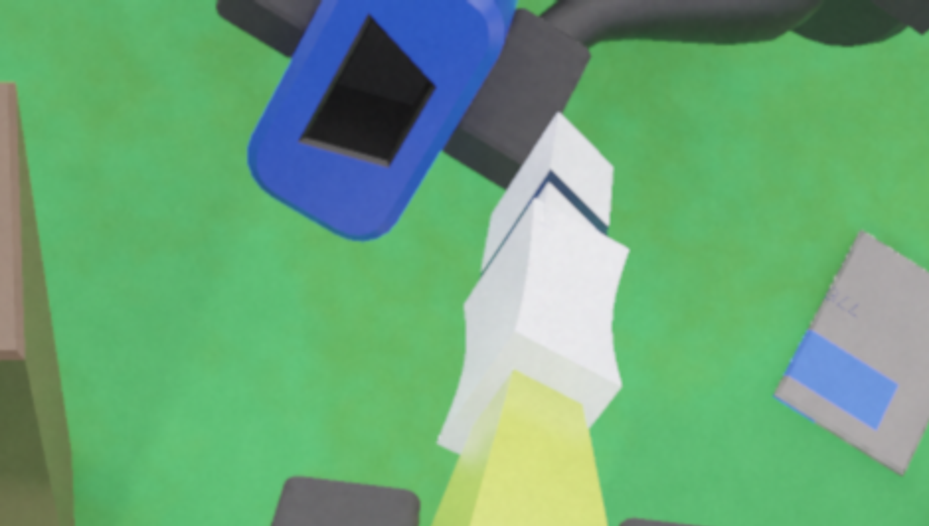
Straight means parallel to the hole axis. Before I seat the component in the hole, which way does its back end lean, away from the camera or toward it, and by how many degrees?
Away from the camera, by 7 degrees.
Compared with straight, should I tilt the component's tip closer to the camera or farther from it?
Farther from the camera.
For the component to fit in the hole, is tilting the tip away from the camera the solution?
Yes
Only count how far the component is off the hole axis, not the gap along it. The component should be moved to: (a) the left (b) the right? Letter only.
a
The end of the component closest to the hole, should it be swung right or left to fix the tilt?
It should be swung right.
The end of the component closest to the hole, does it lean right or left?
It leans left.
